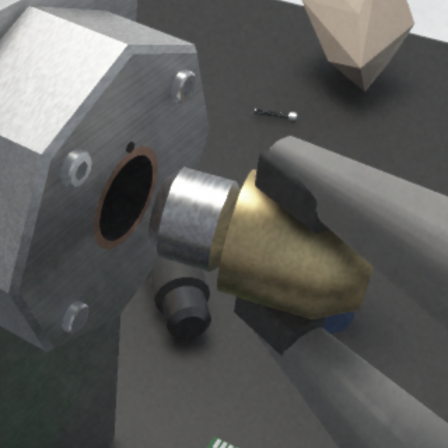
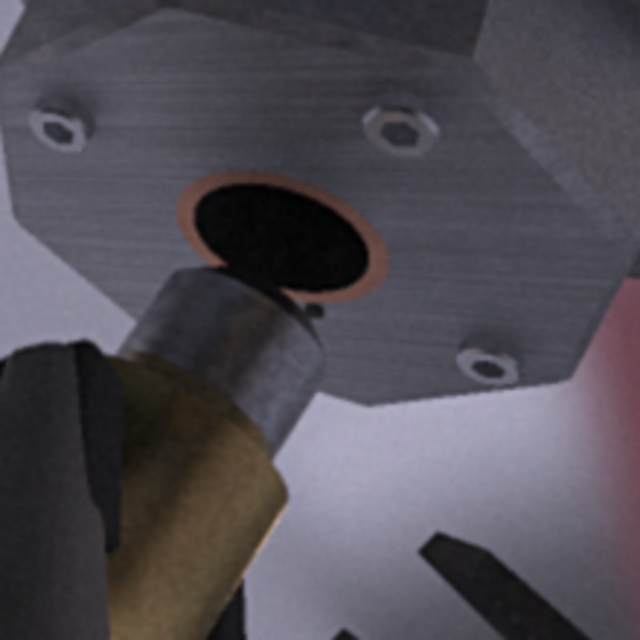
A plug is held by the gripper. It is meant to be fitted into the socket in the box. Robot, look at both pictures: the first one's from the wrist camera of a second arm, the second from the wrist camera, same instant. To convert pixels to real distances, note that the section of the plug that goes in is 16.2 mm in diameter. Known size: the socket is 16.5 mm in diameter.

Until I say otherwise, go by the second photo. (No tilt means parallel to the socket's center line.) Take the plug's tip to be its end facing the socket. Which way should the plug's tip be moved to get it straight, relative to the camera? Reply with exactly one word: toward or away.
away
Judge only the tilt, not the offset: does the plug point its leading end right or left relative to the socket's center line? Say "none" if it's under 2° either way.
right
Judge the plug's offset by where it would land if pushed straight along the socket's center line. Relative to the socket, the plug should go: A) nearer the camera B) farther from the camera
A
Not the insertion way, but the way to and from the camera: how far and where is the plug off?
0.9 mm too far from the camera
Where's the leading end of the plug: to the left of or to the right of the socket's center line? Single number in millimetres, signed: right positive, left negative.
0.3
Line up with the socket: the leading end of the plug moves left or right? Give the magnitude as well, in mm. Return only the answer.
0.3 mm left
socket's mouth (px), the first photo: (126, 198)
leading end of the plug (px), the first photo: (159, 208)
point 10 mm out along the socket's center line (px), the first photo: (174, 220)
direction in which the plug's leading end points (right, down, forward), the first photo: [-0.95, -0.28, 0.16]
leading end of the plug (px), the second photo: (260, 307)
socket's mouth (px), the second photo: (279, 239)
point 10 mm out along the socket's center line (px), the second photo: (247, 330)
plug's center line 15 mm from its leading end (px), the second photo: (170, 442)
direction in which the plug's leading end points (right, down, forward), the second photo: [0.57, -0.74, 0.36]
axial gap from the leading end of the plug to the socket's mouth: 6.8 mm
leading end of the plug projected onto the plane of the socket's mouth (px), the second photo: (281, 246)
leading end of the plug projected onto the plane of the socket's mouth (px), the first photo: (127, 193)
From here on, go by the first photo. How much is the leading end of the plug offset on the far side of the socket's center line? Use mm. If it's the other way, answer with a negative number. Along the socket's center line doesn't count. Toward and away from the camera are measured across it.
-0.5
